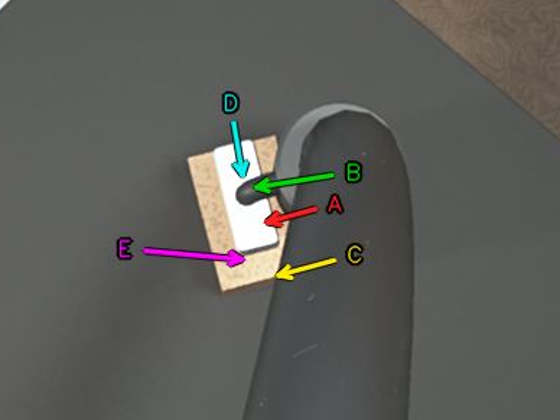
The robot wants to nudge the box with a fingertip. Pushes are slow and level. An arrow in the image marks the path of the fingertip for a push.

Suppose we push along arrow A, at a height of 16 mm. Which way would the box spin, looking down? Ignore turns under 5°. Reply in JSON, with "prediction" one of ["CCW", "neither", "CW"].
{"prediction": "neither"}
